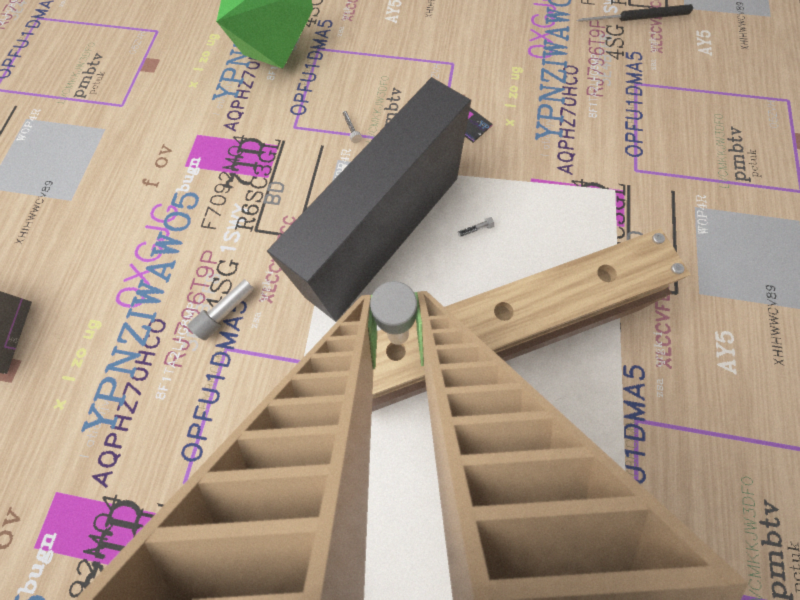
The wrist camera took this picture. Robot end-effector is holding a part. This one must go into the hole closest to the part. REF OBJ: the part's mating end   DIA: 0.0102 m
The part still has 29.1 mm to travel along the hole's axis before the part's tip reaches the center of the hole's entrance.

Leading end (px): (398, 333)
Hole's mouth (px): (395, 351)
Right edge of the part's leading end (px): (409, 333)
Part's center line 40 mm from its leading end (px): (394, 309)
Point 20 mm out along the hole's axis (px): (394, 343)
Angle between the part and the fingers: 43°
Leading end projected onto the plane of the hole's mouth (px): (399, 346)
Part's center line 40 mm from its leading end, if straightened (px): (394, 309)

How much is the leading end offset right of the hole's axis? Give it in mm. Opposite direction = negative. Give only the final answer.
2.2

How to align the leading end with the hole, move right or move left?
Left

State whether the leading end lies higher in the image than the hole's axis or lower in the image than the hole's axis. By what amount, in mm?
Higher, 2.7 mm

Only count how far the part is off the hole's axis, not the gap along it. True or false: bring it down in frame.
True

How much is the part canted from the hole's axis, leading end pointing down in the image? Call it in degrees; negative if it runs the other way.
0
